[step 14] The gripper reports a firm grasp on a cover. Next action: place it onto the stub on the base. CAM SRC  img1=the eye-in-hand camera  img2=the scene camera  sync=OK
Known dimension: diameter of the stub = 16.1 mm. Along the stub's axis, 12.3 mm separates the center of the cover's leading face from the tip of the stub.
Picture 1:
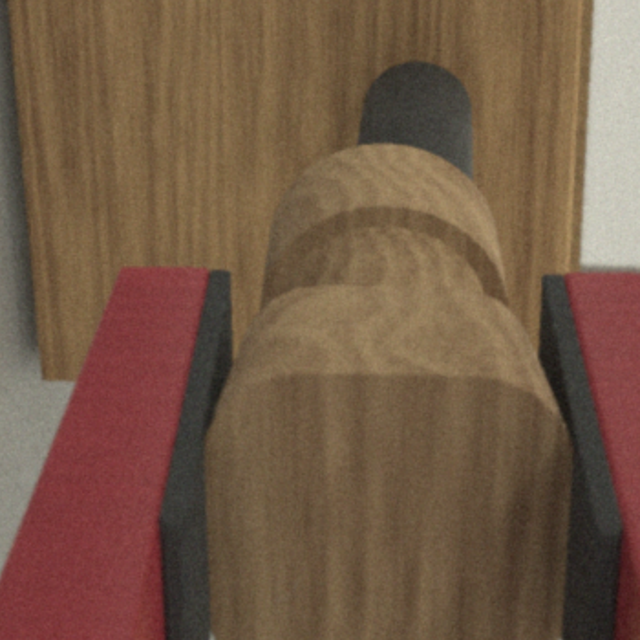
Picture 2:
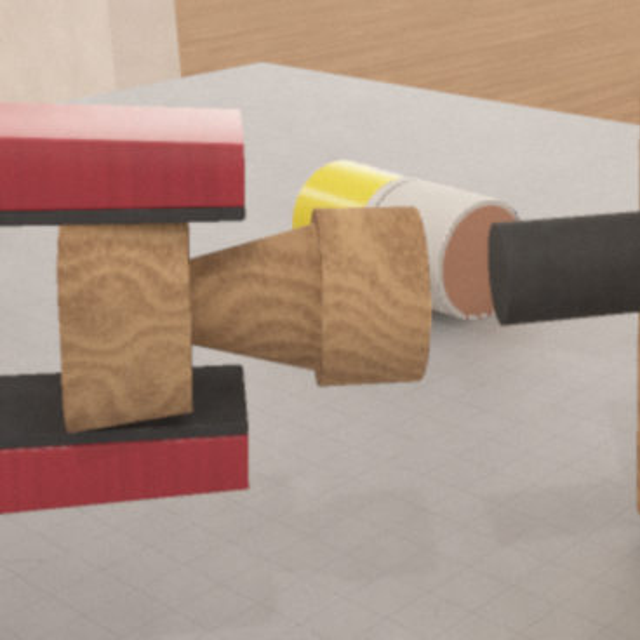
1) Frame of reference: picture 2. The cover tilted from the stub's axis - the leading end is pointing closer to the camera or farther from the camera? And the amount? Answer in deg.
farther, 1°
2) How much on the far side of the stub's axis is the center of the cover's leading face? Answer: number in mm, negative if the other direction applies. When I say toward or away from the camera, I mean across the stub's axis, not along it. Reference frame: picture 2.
2.9
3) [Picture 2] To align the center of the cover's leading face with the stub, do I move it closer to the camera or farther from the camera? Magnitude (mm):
closer, 2.9 mm
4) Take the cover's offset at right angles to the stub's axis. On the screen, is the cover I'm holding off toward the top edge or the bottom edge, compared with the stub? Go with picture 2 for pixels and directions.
bottom
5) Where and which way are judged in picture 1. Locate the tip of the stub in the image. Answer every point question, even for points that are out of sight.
[409, 213]
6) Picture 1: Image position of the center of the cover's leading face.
[383, 246]
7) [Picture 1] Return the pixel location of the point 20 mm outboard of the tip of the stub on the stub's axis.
[403, 297]
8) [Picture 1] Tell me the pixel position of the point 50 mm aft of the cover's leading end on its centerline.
[386, 538]
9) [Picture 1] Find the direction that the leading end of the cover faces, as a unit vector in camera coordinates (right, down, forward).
[0.03, -0.33, 0.94]
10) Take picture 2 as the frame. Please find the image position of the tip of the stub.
[497, 274]
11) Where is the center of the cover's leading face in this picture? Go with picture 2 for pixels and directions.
[417, 293]
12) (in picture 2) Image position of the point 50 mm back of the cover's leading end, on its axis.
[75, 305]
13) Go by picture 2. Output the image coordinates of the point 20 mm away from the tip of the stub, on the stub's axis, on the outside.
[368, 286]
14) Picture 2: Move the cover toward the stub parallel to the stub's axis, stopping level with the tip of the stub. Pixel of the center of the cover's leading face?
[495, 286]
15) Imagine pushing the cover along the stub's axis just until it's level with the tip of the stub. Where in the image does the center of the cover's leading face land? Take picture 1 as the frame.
[388, 198]
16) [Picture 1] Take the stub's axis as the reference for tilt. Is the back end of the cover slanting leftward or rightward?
It slants rightward.
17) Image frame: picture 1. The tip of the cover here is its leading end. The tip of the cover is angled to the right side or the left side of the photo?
It is angled to the left side.
